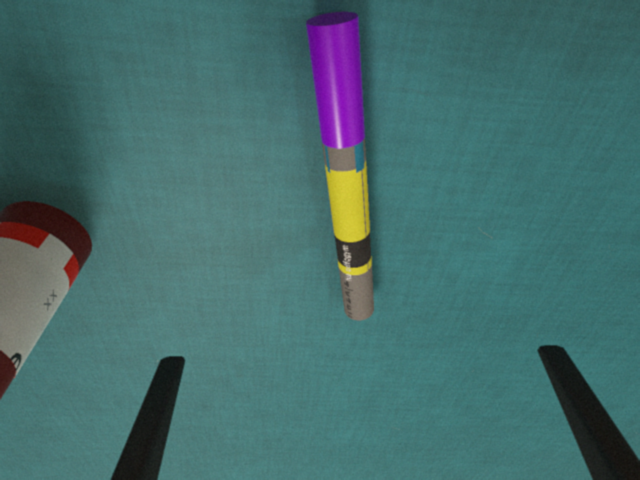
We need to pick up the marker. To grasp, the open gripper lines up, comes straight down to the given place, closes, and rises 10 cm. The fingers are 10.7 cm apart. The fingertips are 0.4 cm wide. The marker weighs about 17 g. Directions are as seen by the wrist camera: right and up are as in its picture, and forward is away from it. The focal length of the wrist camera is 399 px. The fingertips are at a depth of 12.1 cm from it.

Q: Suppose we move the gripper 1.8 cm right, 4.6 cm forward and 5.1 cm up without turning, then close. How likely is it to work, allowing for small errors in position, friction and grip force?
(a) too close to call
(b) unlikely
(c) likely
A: a
